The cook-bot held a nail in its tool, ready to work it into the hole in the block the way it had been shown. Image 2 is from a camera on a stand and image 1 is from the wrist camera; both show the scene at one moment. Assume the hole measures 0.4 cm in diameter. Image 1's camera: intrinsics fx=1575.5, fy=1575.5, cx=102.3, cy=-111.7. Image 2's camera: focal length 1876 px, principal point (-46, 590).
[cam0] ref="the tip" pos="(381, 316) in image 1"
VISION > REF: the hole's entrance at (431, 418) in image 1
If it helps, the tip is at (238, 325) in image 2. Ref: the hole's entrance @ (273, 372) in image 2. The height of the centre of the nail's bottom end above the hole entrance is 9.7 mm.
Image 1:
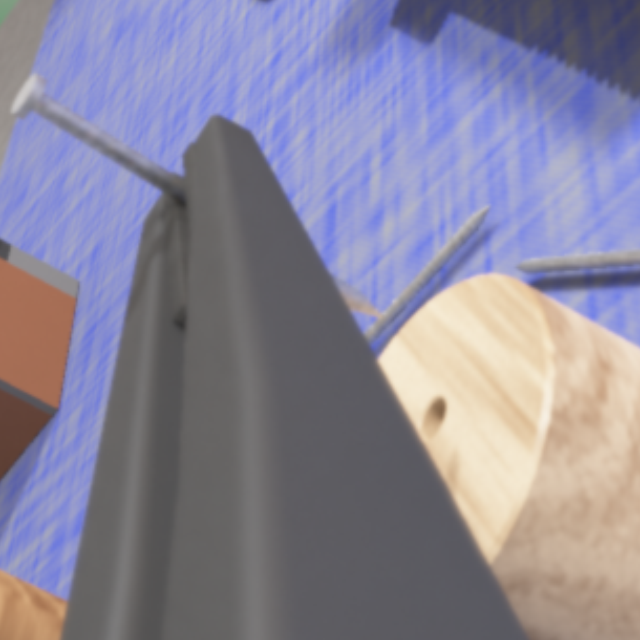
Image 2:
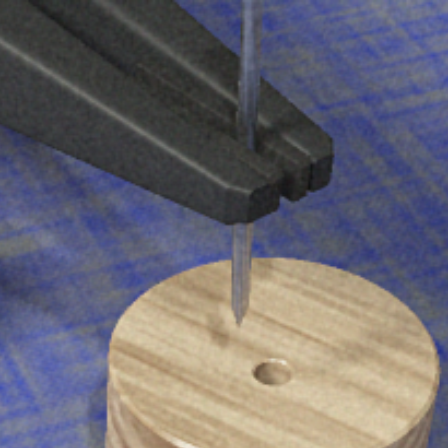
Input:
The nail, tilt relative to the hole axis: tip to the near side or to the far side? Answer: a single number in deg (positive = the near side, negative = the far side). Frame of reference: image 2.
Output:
-3
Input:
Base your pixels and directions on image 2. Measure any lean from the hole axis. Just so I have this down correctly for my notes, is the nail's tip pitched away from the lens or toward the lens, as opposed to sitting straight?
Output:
Away
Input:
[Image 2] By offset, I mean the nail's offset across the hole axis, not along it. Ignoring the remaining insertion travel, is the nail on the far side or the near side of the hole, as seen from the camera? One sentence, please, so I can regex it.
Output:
It is on the near side.
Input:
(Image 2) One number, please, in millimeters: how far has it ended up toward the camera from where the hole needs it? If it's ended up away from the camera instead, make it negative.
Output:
+4.9 mm
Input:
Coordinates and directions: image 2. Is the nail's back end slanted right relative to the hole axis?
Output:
No
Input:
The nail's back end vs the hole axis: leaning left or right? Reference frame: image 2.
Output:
Left
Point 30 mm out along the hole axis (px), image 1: (154, 268)
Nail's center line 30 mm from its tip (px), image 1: (107, 145)
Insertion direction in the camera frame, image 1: [0.85, 0.50, 0.16]
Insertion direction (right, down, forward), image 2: [0.04, 0.69, 0.73]
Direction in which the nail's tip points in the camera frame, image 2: [0.08, 0.65, 0.75]
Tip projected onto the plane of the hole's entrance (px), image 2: (232, 399)
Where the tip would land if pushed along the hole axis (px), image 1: (470, 365)
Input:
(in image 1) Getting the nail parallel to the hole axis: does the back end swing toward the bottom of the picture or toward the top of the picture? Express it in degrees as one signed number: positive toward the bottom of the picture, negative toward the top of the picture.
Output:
+3
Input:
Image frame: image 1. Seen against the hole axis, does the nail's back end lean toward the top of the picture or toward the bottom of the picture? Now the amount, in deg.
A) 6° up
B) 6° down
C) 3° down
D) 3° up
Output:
D
